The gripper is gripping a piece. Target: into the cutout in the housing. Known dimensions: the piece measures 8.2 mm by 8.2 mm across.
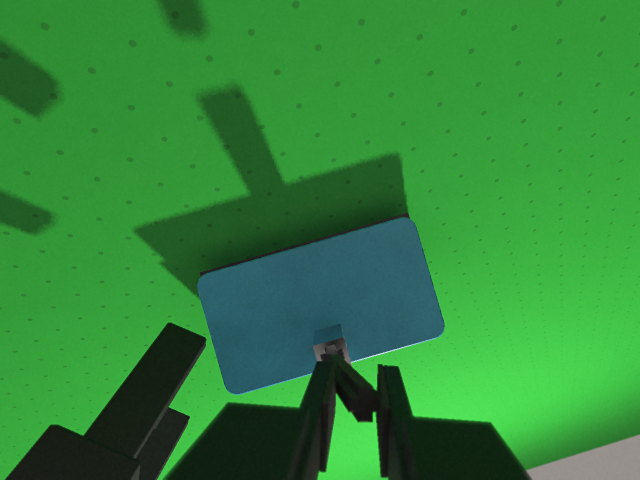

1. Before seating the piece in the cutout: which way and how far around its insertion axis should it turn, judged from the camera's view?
counterclockwise 18°

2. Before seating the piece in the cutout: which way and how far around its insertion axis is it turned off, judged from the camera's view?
clockwise 18°

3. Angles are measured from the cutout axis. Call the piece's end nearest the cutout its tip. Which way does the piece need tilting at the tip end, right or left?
Right

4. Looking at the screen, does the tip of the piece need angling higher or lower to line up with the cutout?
Higher

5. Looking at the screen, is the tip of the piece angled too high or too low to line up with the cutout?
Too low

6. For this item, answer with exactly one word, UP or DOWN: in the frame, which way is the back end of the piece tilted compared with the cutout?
UP
